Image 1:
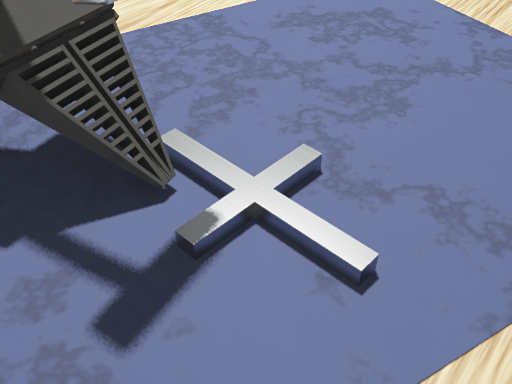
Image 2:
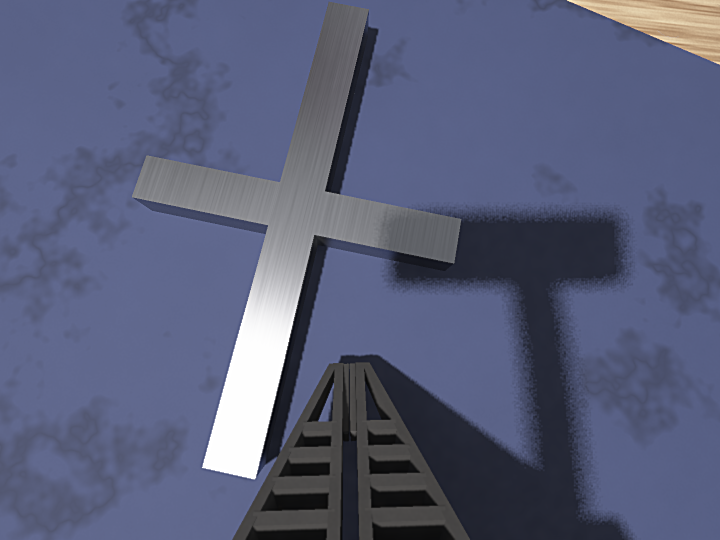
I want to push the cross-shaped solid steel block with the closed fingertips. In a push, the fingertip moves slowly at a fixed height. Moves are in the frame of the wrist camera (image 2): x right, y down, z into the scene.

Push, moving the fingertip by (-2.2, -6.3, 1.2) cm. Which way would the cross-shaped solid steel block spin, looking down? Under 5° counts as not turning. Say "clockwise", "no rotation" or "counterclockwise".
no rotation

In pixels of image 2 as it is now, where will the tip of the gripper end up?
(283, 169)

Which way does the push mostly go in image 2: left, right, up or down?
up

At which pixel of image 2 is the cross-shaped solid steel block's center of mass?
(299, 214)
